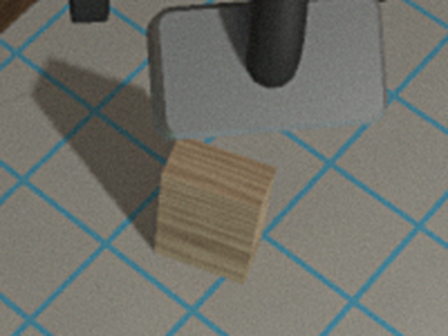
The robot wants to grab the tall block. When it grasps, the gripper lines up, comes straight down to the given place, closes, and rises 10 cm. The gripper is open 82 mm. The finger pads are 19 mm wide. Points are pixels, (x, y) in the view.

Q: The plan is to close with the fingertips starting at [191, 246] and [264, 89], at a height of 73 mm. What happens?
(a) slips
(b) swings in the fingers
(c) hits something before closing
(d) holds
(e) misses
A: e
